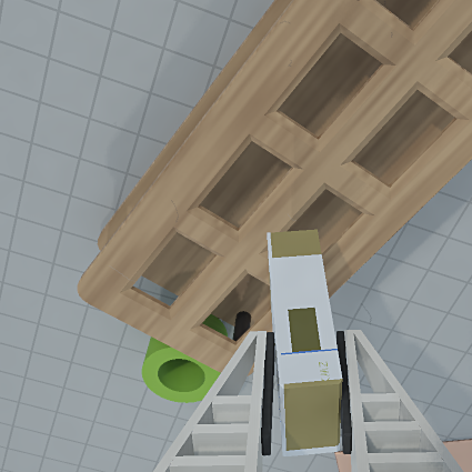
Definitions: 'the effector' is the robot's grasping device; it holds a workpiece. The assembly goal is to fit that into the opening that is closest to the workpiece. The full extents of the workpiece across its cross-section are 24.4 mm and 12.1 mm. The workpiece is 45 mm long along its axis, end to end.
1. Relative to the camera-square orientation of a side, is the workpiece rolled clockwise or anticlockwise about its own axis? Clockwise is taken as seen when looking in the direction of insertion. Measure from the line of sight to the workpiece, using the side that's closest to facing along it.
Clockwise
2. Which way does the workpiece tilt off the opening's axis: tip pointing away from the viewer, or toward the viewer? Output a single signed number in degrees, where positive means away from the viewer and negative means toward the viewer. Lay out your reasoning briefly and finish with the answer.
Tip at (292, 265)
30 mm back along its center line: (304, 362)
If it were straight, that would be at (287, 354)
The difference has a component of 8.6 px away from the viewer
At about 3.3 px/mm, that's 8.6 / 3.3 = 2.6 mm
Its back end leans asin(2.6 / 30) = 5° that way, so its tip points toward the viewer
Answer: -5
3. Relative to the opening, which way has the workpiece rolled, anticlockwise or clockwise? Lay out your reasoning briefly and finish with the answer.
Across its tip, its midline runs from (271, 267) to (314, 264)
Matched to the opening, that would run from (275, 257) to (309, 273)
So it's rolled about 37° anticlockwise
Answer: Anticlockwise
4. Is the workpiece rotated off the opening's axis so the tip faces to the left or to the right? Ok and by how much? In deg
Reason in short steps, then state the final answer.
Tip at (292, 265)
30 mm back along its center line: (304, 362)
If it were straight, that would be at (287, 354)
The difference has a component of 17.2 px to the right
At about 4.61 px/mm, that's 17.2 / 4.61 = 3.7 mm
Its back end leans asin(3.7 / 30) = 7° that way, so its tip points to the left
Answer: 7 degrees left
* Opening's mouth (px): (315, 235)
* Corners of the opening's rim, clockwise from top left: (325, 191), (364, 216), (306, 275), (268, 253)
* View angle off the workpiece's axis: 44 degrees
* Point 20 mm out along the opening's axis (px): (314, 285)
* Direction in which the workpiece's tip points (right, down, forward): [-0.10, -0.60, 0.80]
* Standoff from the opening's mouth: 11.9 mm
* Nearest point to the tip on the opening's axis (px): (315, 263)
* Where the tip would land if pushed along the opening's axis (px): (294, 237)
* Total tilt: 9 degrees
